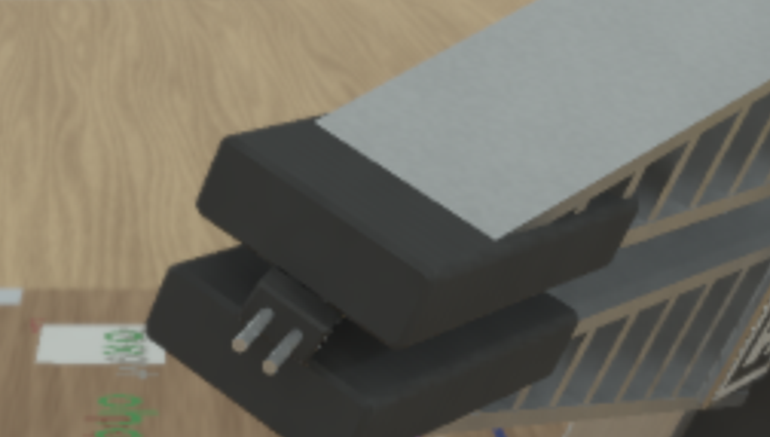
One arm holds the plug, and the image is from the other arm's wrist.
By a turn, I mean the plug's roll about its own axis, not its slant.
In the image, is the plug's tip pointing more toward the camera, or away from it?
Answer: toward

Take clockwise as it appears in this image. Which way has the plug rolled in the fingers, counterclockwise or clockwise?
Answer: clockwise
